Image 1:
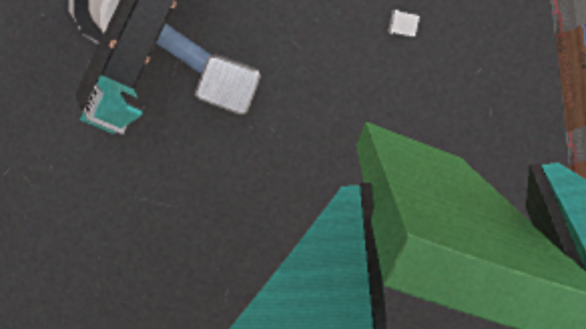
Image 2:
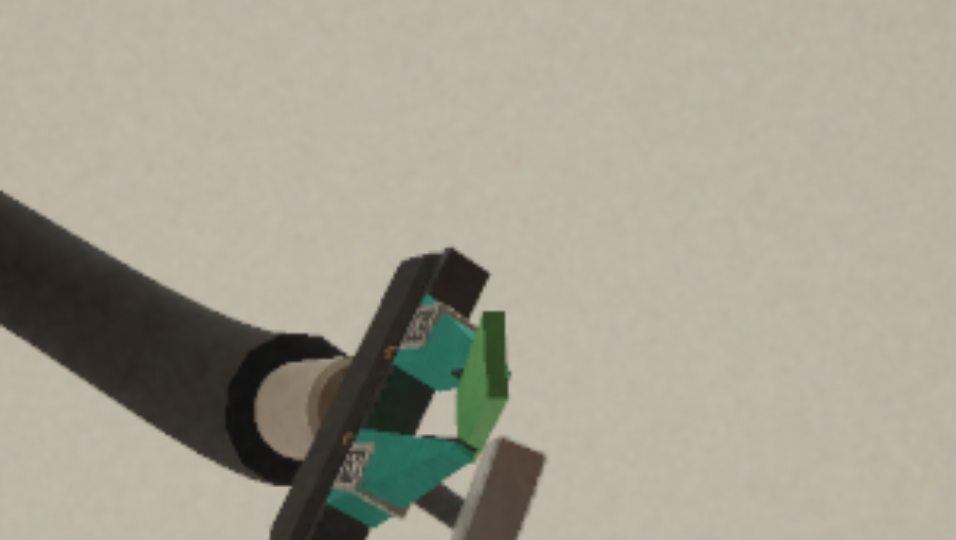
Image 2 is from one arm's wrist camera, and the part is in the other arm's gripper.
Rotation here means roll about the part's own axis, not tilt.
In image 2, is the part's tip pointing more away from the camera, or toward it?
Toward

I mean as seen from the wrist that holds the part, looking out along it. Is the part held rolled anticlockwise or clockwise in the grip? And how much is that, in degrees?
27° clockwise

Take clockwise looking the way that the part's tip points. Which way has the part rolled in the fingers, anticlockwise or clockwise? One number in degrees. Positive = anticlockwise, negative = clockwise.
-27

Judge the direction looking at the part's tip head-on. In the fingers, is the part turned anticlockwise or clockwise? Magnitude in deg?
27° anticlockwise
